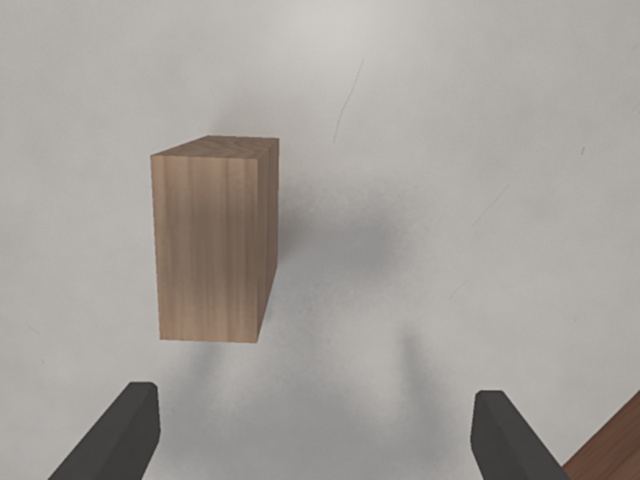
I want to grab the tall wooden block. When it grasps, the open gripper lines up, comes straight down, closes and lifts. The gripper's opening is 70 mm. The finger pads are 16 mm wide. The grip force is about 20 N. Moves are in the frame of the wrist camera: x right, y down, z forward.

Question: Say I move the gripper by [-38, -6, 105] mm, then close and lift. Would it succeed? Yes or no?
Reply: No

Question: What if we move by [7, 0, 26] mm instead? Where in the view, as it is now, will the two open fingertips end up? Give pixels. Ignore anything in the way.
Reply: [215, 378] and [471, 385]
